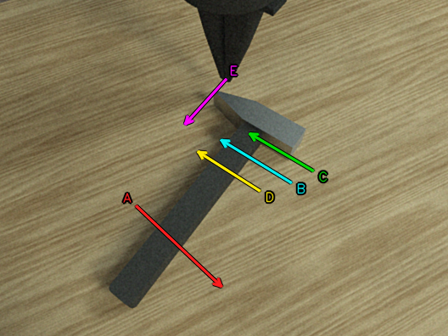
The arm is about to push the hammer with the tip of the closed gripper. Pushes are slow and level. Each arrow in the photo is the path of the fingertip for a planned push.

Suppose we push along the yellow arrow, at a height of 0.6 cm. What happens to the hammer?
It slides, and turns clockwise by about 40° (seen from above).
